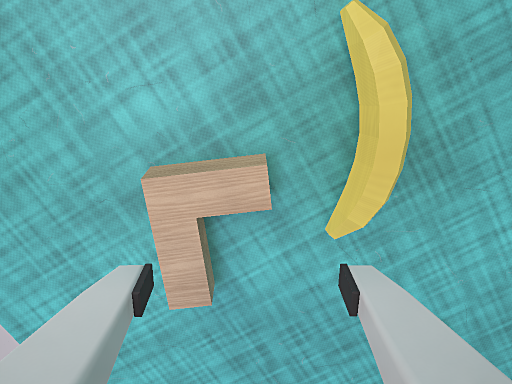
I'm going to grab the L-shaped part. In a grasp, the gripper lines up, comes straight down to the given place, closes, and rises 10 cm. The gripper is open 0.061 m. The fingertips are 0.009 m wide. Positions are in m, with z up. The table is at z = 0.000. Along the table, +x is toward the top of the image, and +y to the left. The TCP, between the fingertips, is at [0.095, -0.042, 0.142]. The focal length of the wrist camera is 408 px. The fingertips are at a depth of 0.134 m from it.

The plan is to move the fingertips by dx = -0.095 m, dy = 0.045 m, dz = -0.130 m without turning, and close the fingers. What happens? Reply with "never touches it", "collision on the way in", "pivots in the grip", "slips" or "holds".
holds

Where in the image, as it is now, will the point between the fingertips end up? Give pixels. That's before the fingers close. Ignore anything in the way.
[183, 294]

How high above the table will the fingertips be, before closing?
0.012 m

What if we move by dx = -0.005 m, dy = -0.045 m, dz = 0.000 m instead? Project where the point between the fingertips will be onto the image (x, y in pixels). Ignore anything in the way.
[381, 286]

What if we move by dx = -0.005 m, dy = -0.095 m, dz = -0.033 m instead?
[477, 241]

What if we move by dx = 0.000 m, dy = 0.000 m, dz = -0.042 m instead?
[246, 221]

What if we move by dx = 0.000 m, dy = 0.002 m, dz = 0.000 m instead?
[239, 274]

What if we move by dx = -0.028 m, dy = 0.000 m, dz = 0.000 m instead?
[247, 343]

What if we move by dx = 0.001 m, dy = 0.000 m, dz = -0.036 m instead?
[246, 225]

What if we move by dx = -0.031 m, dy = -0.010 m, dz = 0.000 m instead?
[276, 350]

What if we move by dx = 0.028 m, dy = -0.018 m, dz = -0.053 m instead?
[289, 151]
